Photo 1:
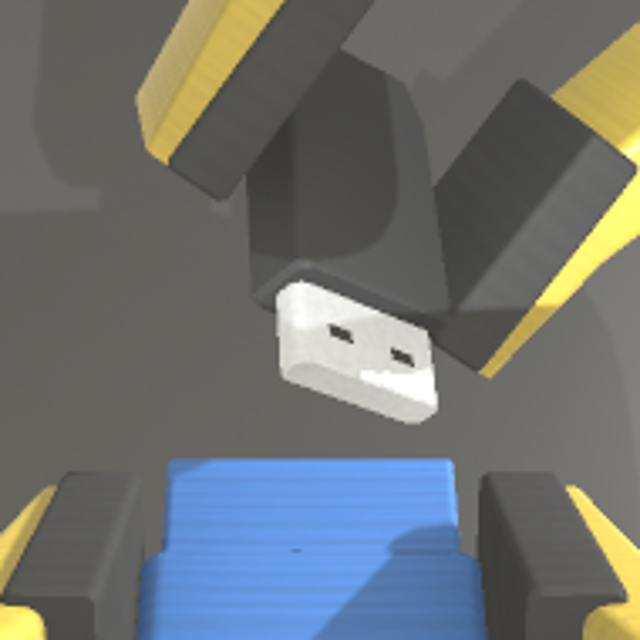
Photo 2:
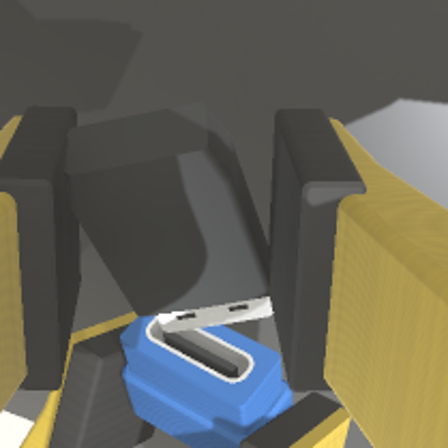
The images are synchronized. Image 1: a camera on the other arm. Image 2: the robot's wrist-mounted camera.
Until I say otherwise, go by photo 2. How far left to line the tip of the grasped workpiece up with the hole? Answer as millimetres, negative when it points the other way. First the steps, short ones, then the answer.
Leading end at x=218, y=313, hole at x=198, y=347
Gap along the axis ≈ 12.5 mm
Pushed straight in, it lands at x=225, y=359
Its miss has a component of 24.1 px right
Scale that way ≈ 6.38 px/mm
Offset = 24.1 / 6.38 = 3.8 mm
Answer: 3.8

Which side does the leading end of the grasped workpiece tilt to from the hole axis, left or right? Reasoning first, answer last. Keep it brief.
Leading end at x=218, y=313
30 mm back along its center line: x=161, y=195
If it were straight, that would be at x=196, y=172
The difference has a component of 38.2 px left
At about 8.21 px/mm, that's 38.2 / 8.21 = 4.7 mm
Its tail end leans asin(4.7 / 30) = 9° that way, so its leading end points right
Answer: Right

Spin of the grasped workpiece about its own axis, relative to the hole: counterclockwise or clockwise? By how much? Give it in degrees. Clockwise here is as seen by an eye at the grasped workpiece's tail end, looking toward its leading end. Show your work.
Across its leading end, its midline runs from x=161, y=322 to x=276, y=303
Matched to the hole, that would run from x=172, y=291 to x=267, y=336
So it's rolled about 37° counterclockwise
Answer: Counterclockwise, 37 degrees

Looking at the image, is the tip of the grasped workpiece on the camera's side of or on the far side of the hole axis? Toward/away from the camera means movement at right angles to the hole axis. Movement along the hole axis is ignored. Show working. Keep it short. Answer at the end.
Photo 2: leading end at x=218, y=313, hole at x=198, y=347
Photo 1: leading end at x=361, y=393, hole at x=310, y=499
Let g be the gap along the axis, d the offset away from photo 2's camera, and s the offset to the right in photo 2
s ≈ 3.8 mm
In photo 2 it looks 4.4 mm out along the axis: 0.56 g + 0.83 d - 0.02 s = 4.4
In photo 1 it looks 9.8 mm out along the axis: 0.8 g - 0.43 d - 0.42 s = 9.8
Solving: g = 12.6 mm, d = -3.1 mm
Answer: Camera's side

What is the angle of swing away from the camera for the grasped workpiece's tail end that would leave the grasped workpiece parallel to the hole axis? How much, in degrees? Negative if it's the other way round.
5

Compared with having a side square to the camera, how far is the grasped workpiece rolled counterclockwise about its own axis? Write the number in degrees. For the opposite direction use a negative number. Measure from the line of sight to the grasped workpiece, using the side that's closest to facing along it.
-19

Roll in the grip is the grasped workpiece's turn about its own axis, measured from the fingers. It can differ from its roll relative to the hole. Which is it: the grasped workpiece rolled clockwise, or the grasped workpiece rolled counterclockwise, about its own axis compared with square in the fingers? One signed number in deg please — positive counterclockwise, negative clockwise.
2
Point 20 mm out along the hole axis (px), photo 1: x=308, y=332
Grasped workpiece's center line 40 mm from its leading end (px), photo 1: x=331, y=80
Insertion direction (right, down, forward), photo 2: [0.11, 0.80, 0.59]
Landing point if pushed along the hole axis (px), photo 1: x=365, y=501

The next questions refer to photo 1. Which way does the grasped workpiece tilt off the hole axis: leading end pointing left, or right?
Right

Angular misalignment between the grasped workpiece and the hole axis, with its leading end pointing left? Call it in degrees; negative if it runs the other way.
-3
